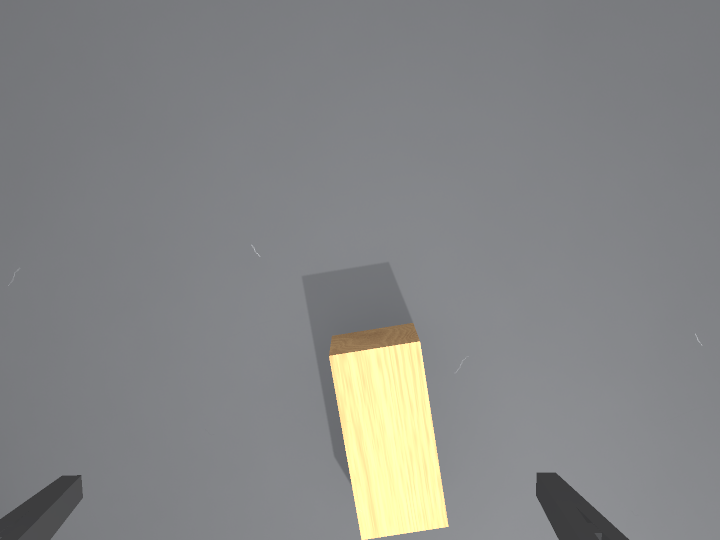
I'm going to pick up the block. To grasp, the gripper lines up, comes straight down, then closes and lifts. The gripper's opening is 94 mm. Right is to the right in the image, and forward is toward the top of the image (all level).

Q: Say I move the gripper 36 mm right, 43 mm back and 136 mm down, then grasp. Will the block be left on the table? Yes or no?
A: No

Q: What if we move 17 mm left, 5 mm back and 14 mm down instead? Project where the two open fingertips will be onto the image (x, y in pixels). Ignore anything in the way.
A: (33, 477) and (443, 475)

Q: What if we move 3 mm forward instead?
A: (81, 470) and (536, 468)
